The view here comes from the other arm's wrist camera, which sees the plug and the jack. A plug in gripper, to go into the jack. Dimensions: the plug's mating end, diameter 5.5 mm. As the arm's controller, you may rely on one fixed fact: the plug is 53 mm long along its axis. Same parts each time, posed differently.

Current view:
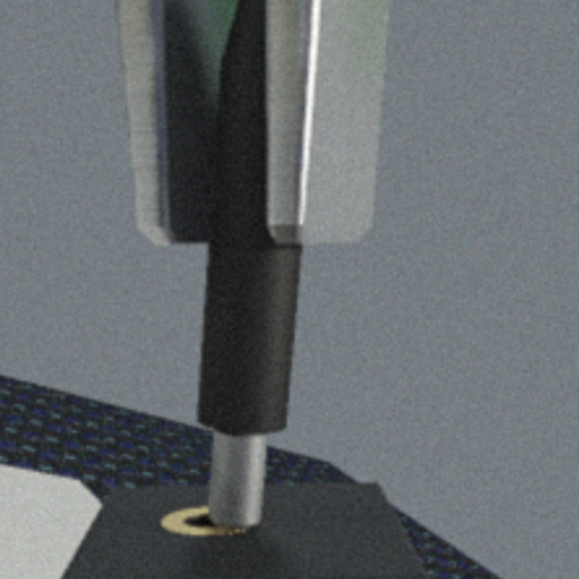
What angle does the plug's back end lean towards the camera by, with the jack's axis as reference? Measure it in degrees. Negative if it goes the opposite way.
3
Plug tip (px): (233, 524)
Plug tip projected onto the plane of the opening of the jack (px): (233, 527)
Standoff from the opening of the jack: 0 mm

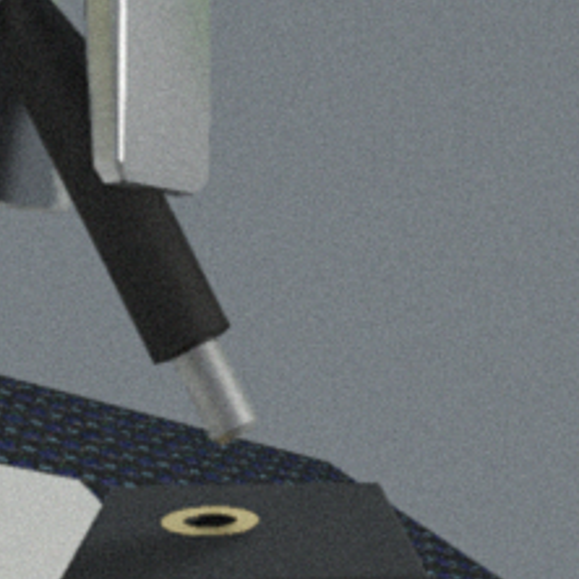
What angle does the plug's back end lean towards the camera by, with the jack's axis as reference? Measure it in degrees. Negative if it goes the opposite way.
-15
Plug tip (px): (238, 436)
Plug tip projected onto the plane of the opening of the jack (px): (240, 518)
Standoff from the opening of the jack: 9 mm

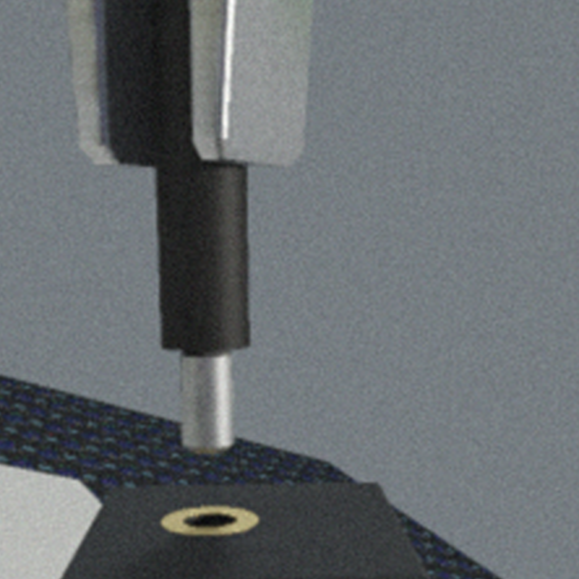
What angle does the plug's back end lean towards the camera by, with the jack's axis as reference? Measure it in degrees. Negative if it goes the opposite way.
0
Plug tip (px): (208, 449)
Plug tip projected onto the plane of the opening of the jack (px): (210, 520)
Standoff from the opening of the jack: 8 mm

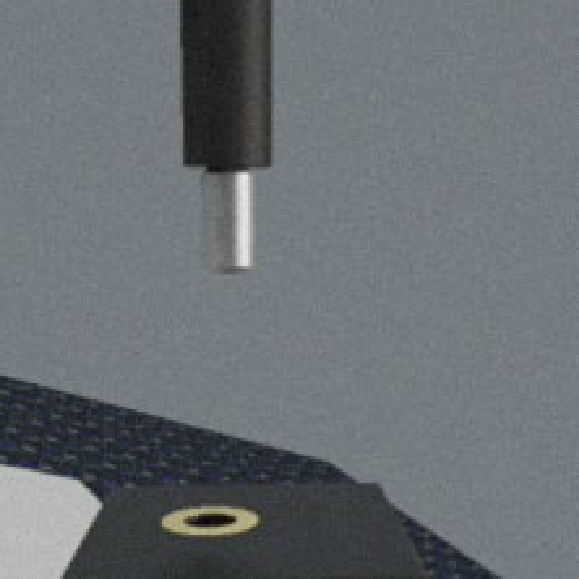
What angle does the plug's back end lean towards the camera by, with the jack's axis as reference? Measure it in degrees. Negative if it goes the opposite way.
1
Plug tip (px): (228, 273)
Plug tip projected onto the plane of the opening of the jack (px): (233, 511)
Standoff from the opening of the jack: 26 mm

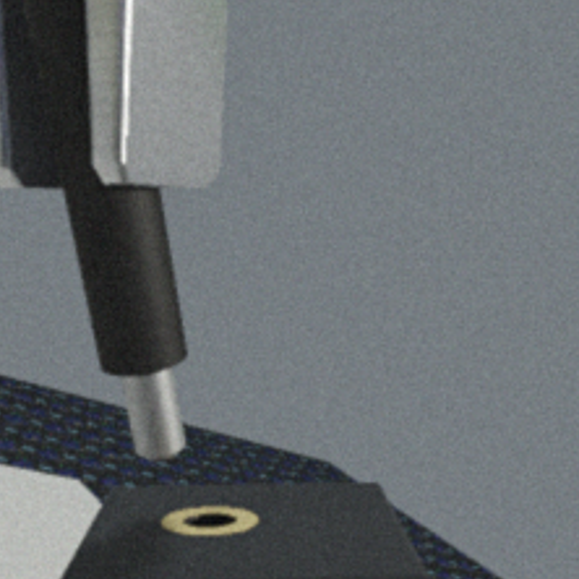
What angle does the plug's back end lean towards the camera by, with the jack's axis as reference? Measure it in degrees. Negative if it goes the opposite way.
13
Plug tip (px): (161, 452)
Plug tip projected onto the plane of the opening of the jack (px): (163, 512)
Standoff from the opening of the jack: 7 mm

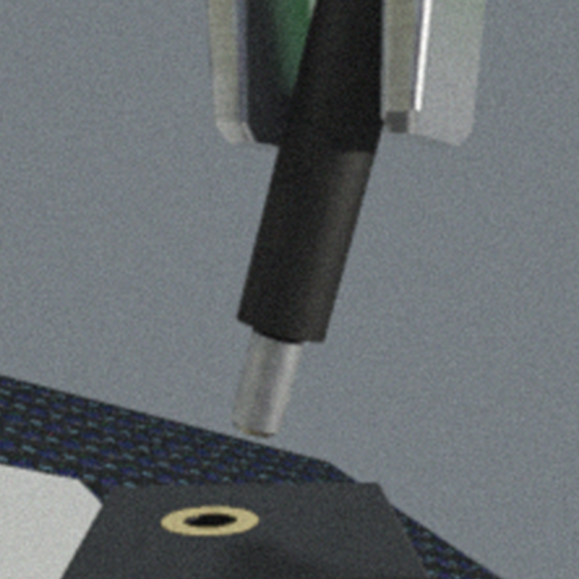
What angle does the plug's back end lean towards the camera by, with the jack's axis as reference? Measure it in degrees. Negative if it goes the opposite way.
4
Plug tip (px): (253, 431)
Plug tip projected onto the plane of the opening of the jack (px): (255, 526)
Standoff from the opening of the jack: 10 mm
